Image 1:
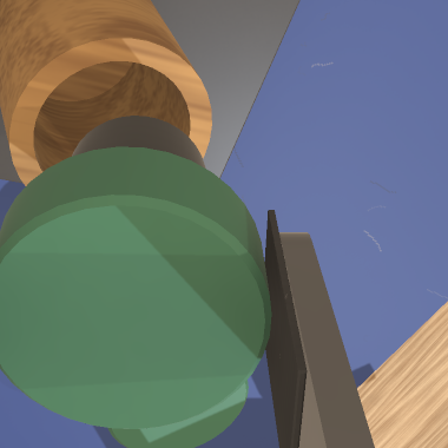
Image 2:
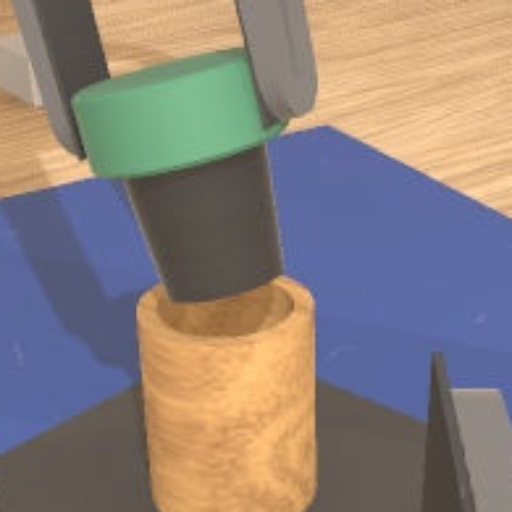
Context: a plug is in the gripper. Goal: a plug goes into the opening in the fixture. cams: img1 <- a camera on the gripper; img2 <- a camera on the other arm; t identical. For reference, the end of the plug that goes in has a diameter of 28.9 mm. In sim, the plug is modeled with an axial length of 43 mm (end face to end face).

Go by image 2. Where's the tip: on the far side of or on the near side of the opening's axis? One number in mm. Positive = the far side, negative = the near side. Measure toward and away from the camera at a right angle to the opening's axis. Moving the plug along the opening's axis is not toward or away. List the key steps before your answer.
Image 2: tip at (225, 282), opening at (225, 305)
Image 1: tip at (137, 179), opening at (113, 135)
Let g be the gap along the axis, d the offset away from image 2's camera, and s the offset to the right in image 2
s ≈ 0.3 mm
In image 2 it looks 4.8 mm out along the axis: 0.9 g + 0.44 d = 4.8
In image 1 it looks 8.8 mm out along the axis: 0.52 g - 0.85 d - 0.1 s = 8.8
Solving: g = 8.0 mm, d = -5.5 mm
Answer: -5.5
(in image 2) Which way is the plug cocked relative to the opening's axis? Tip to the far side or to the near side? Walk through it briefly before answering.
If it were straight, the plug would be seen about 65° from end-on
It's seen about 76° from end-on
Its tail end leans 76 - 65 = 11° to the far side, so its tip points to the near side
Answer: Near side
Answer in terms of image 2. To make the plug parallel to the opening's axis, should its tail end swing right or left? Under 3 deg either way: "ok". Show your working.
Tip at (225, 282)
30 mm back along its center line: (188, 138)
If it were straight, that would be at (219, 141)
The difference has a component of 30.6 px left
At about 5.12 px/mm, that's 30.6 / 5.12 = 6.0 mm
Its tail end leans asin(6.0 / 30) = 12° that way, so its tip points right
Answer: Right
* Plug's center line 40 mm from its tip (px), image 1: (126, 312)
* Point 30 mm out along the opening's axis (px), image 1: (152, 230)
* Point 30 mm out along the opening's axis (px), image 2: (218, 170)
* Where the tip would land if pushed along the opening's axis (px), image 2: (227, 317)
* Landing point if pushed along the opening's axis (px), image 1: (127, 157)
